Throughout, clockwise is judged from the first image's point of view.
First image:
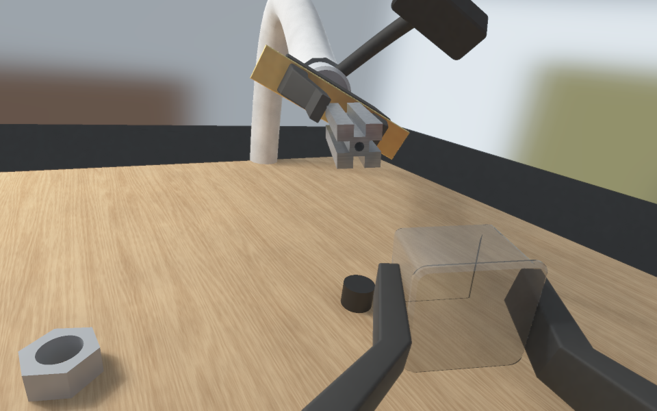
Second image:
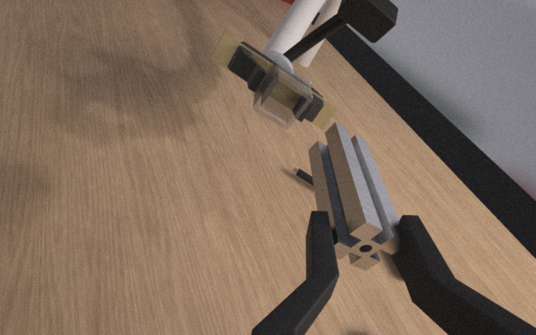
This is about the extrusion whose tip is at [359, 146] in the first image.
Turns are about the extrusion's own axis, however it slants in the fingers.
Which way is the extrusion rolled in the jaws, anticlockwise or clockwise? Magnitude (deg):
Anticlockwise, 31 degrees
